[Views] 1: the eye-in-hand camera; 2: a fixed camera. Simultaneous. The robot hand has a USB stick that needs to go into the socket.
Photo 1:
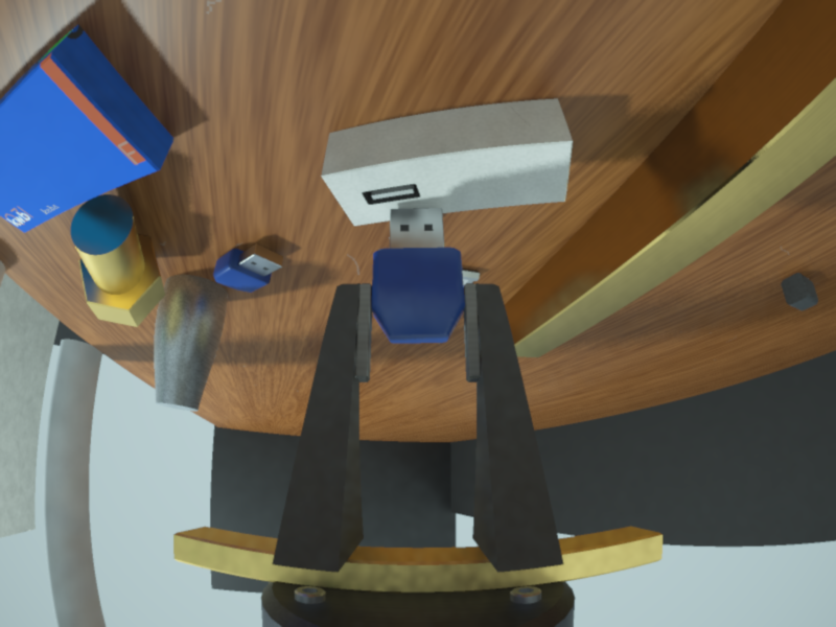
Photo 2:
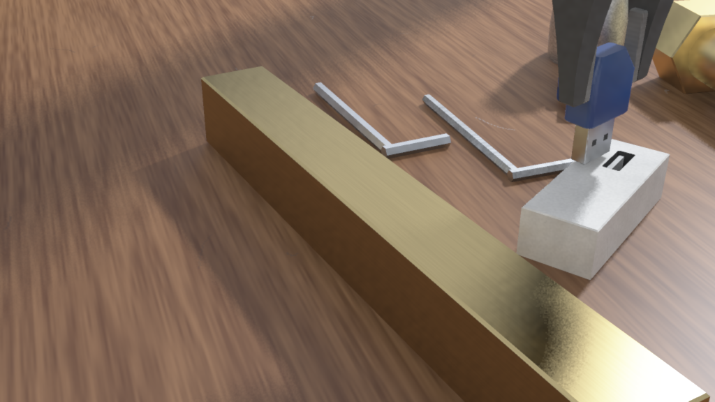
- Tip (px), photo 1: [416, 213]
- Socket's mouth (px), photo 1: [391, 194]
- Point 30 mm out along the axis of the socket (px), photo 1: [386, 320]
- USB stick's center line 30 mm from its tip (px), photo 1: [418, 335]
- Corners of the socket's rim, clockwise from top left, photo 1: [360, 192], [416, 183], [421, 197], [368, 205]
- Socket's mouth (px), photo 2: [619, 160]
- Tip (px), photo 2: [590, 155]
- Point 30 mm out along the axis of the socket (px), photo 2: [636, 57]
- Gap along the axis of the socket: 1 mm
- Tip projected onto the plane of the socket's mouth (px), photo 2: [589, 159]
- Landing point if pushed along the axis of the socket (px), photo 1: [416, 209]
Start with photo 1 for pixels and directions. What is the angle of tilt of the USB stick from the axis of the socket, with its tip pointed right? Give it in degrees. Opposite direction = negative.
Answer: -1.1
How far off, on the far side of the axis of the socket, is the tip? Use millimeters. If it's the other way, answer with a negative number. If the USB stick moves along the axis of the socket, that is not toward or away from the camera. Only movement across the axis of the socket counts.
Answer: 5
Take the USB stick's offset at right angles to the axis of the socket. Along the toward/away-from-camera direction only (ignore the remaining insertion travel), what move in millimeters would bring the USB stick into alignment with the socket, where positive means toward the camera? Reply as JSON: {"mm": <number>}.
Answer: {"mm": 5}
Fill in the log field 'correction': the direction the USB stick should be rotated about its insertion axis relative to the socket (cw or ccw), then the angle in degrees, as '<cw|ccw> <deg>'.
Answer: ccw 13.1
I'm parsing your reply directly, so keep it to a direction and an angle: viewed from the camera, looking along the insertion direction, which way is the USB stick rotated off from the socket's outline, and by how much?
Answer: clockwise 13.1°
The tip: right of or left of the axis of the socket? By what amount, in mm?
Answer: Right, 6 mm
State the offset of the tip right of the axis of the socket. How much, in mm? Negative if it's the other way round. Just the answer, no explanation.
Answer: 6
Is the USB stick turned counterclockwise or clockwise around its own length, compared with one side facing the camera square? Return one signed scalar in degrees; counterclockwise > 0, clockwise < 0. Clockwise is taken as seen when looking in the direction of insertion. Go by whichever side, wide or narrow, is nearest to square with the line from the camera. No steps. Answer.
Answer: -0.5
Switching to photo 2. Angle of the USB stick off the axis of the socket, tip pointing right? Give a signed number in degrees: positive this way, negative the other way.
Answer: 0.3
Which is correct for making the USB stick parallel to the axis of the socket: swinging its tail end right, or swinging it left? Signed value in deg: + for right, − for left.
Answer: 0.3
